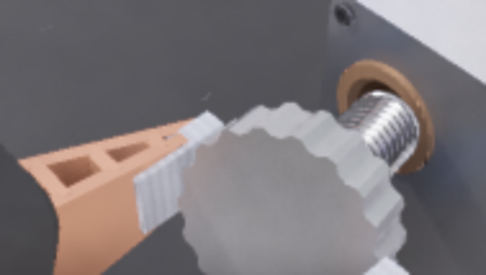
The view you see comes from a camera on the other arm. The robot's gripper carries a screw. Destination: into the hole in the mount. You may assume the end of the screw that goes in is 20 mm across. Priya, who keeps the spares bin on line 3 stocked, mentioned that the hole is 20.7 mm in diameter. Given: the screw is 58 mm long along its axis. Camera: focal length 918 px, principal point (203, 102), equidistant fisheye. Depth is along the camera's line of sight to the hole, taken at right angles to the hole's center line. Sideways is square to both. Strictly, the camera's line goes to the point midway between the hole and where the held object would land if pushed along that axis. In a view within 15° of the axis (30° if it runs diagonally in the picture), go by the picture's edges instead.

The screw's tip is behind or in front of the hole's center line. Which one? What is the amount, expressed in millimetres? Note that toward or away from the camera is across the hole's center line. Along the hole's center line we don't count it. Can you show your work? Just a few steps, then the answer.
Tip at (385, 126), hole at (381, 120)
Gap along the axis ≈ 4.5 mm
Pushed straight in, it lands at (396, 118)
Its miss has a component of 13.9 px toward the viewer
Scale that way ≈ 2.34 px/mm
Offset = 13.9 / 2.34 = 5.9 mm
Final answer: 5.9 mm in front
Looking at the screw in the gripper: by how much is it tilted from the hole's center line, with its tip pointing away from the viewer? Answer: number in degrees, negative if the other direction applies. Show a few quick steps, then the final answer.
If it were straight, the screw would be seen about 53° from end-on
It's seen about 33° from end-on
Its back end leans 53 - 33 = 20° toward the viewer, so its tip points away from the viewer
Final answer: 20
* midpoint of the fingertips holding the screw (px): (300, 213)
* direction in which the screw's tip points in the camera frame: [0.55, -0.36, 0.76]
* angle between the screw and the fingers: 24 degrees
